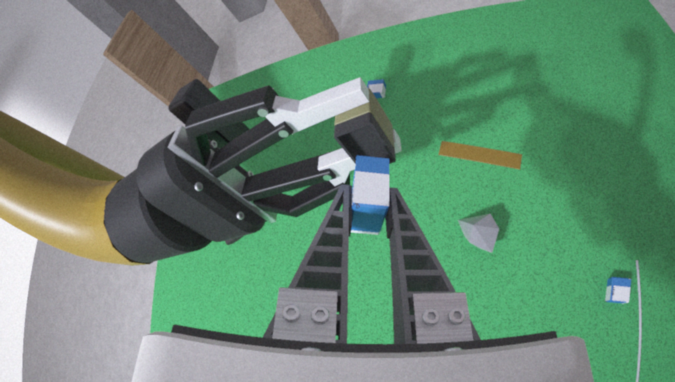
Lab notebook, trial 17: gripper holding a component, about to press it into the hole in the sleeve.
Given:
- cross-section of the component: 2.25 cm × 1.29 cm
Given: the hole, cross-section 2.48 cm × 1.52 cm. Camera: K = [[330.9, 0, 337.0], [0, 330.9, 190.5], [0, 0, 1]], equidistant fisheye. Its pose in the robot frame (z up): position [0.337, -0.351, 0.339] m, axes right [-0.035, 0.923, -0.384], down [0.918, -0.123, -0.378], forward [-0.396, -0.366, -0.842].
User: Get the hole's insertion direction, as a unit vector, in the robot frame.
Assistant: [-0.98, -0.08, -0.19]
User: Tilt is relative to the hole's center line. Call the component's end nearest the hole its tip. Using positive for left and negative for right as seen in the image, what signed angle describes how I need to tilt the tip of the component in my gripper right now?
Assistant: 3°
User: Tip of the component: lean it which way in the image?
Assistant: Left
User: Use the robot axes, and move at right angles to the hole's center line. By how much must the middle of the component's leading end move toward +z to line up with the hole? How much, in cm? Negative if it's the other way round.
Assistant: 0.38
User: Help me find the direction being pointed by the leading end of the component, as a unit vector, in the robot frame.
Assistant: [-0.98, -0.01, -0.19]
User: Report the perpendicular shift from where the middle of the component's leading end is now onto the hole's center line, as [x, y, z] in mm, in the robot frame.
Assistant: [-0.7, -0.2, 3.8]
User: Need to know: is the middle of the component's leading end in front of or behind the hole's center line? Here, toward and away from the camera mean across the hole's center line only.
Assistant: behind
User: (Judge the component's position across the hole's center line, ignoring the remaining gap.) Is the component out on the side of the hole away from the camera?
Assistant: Yes
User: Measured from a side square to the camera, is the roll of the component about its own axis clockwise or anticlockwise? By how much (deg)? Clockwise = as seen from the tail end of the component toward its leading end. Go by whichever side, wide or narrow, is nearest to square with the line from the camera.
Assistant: clockwise, 5°
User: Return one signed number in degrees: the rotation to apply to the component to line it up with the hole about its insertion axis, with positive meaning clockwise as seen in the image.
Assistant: -32
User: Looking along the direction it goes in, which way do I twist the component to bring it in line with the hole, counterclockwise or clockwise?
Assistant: Twist it 32° counterclockwise.
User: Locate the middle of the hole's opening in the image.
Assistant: [366, 149]
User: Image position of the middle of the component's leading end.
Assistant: [369, 172]
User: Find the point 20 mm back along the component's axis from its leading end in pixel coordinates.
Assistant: [367, 213]
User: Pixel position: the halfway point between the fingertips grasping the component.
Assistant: [368, 192]
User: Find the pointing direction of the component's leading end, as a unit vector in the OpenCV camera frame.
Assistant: [0.09, -0.83, 0.55]
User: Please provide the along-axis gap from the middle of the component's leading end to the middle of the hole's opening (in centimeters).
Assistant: 0.99 cm
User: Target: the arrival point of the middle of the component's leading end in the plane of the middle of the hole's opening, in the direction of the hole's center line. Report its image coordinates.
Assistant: [369, 155]
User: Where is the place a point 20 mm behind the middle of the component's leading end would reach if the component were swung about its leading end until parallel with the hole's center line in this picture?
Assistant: [370, 213]
